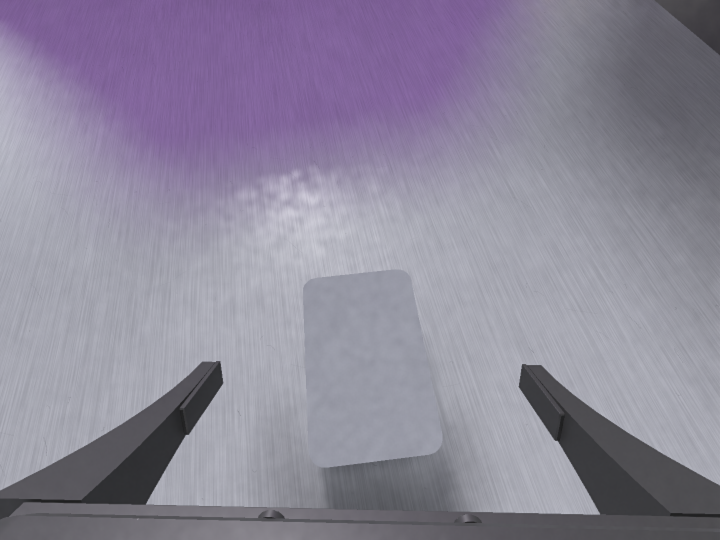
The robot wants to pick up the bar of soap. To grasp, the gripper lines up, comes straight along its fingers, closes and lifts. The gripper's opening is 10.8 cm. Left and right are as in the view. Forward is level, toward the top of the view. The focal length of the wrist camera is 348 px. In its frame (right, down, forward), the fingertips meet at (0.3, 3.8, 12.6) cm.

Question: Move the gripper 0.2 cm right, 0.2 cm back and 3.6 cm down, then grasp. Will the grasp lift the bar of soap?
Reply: Yes

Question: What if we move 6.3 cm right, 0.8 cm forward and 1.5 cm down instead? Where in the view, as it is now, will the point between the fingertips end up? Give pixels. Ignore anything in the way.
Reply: (522, 359)
